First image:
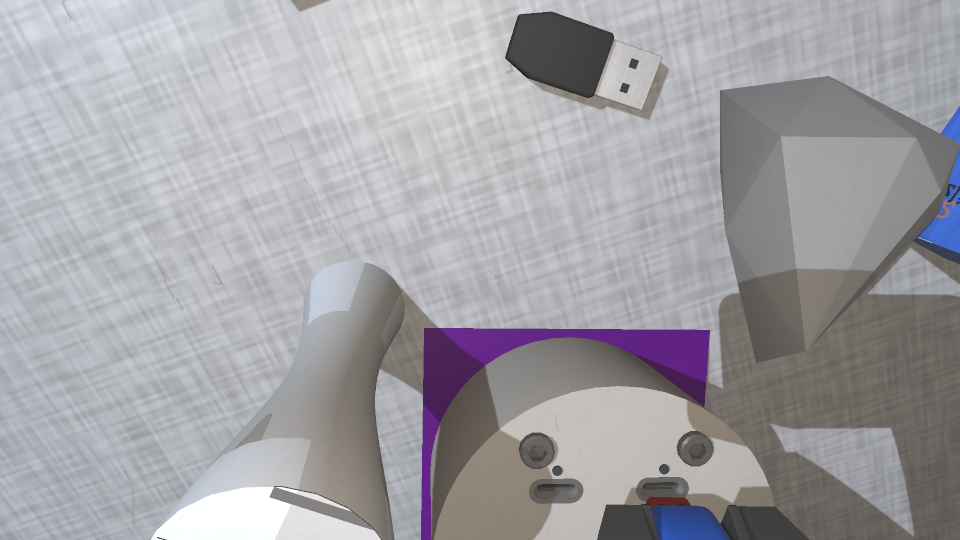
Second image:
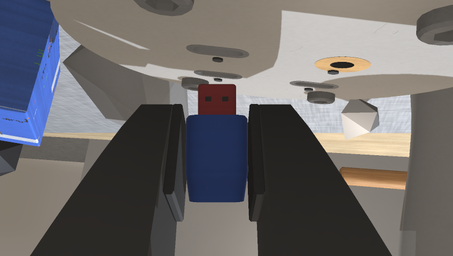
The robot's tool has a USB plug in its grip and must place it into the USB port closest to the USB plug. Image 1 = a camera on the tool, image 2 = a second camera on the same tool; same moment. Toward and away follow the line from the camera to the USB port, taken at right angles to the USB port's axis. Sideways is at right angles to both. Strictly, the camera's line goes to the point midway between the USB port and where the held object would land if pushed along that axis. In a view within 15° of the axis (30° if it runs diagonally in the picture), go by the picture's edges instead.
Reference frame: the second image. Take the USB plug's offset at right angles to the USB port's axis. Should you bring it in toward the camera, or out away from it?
Out away from it
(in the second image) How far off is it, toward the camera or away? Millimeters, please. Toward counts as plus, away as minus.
+1 mm
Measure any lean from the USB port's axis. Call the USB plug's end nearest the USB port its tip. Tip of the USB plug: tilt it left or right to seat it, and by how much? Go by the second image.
Right by 5.9°
